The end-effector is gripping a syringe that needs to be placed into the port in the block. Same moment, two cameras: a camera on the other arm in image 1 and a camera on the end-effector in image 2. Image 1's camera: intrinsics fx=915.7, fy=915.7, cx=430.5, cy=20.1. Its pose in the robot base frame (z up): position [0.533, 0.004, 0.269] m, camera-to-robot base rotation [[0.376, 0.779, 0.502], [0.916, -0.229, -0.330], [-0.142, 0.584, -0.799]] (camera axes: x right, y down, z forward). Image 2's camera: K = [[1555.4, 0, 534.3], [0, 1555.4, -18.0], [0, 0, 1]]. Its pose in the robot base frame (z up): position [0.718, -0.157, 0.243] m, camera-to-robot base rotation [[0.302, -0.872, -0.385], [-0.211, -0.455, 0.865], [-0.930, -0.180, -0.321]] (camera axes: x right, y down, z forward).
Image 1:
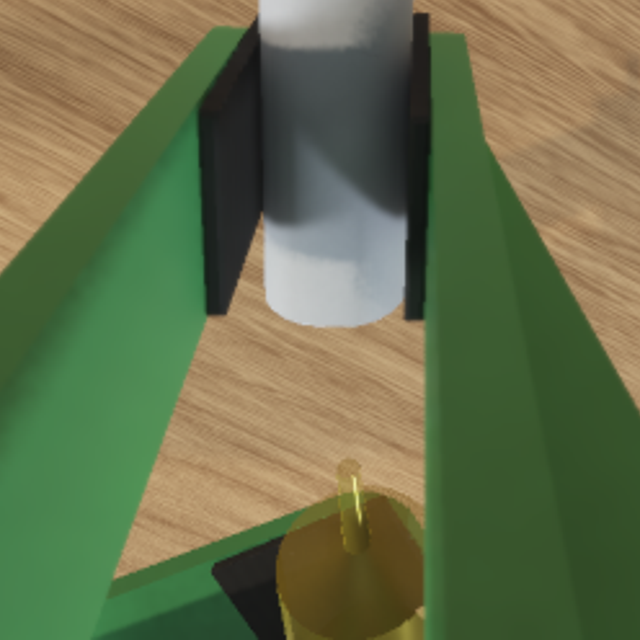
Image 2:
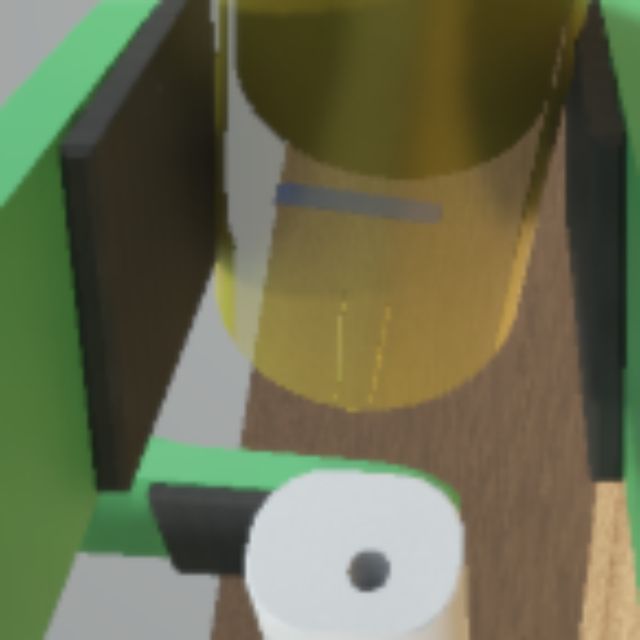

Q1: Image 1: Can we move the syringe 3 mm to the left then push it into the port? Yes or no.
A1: No. Swing the syringe's rear end 6° to the left and 7° nearer to the camera, pivoting on its leading end. Then make that move, and push it straight in.
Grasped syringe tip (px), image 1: (348, 467)
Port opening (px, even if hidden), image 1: (324, 269)
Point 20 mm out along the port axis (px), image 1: (324, 409)
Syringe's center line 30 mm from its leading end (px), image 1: (367, 620)
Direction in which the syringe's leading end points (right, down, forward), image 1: [-0.06, -0.92, -0.39]
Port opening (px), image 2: (368, 570)
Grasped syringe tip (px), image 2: (354, 396)
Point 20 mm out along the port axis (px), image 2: (354, 479)
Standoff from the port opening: 29 mm
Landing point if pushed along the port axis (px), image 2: (375, 539)
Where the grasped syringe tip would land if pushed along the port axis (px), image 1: (349, 268)
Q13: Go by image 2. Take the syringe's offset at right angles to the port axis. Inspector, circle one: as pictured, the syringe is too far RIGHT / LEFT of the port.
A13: Right
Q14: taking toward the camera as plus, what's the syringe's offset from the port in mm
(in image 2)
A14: -3 mm
